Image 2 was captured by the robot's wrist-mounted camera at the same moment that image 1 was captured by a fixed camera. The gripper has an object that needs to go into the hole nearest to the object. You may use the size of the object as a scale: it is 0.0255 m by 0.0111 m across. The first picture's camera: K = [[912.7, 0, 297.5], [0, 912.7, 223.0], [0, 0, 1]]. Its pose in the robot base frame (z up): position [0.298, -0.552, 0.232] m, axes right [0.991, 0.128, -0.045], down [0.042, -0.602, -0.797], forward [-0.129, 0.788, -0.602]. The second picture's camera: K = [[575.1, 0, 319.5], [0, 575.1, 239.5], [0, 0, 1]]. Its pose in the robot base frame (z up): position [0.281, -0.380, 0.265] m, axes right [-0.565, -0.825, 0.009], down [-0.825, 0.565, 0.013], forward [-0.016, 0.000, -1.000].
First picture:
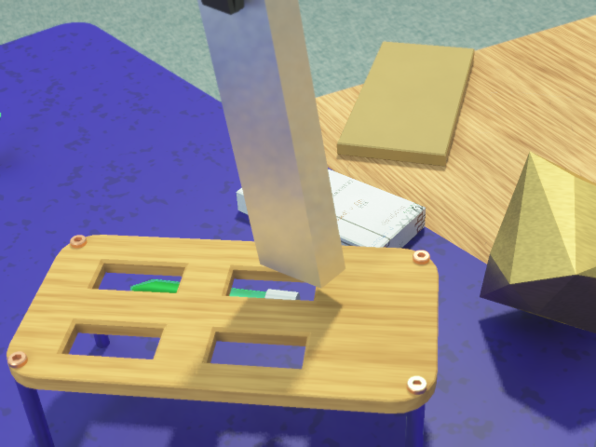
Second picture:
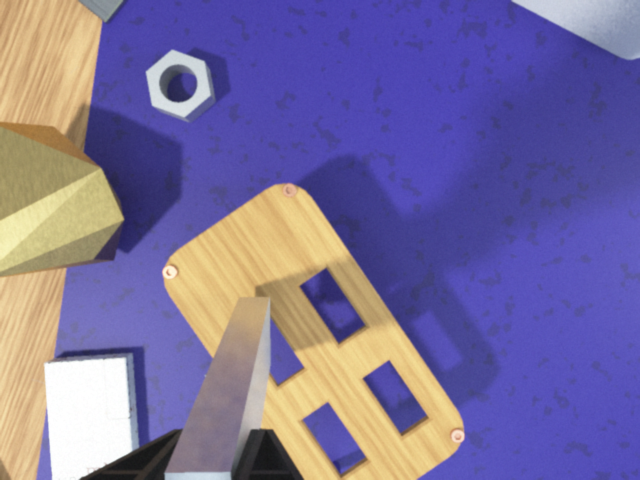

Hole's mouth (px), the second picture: (270, 348)
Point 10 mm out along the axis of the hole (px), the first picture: (270, 257)
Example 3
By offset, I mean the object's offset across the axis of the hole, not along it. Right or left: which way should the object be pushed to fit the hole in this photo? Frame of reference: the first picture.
It should be pushed to the left.
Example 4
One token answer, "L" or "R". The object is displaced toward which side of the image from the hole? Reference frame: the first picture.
R
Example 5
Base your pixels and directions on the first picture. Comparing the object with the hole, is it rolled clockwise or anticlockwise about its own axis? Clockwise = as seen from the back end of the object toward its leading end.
Clockwise
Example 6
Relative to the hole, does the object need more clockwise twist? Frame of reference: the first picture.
No.
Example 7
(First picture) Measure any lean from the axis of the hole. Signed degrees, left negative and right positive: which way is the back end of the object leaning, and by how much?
-7°
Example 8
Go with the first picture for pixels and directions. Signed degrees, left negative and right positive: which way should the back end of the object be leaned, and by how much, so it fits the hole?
+7°
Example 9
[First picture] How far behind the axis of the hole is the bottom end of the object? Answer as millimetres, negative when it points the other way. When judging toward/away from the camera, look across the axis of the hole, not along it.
-1.9
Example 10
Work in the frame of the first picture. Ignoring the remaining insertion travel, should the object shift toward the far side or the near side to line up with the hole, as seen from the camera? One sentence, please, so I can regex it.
It should shift toward the far side.
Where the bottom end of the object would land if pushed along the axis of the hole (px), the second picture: (256, 327)
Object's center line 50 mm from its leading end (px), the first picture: (271, 118)
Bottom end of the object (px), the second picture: (254, 330)
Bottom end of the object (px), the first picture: (302, 266)
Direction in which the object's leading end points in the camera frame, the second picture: [-0.03, -0.17, 0.99]
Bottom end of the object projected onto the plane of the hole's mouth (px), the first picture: (303, 284)
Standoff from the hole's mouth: 7.2 mm
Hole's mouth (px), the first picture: (272, 282)
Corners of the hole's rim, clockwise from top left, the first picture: (232, 267), (318, 271), (313, 298), (225, 293)
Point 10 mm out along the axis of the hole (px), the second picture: (268, 354)
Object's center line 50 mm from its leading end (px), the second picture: (239, 388)
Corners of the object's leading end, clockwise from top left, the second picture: (239, 297), (269, 296), (270, 363), (240, 363)
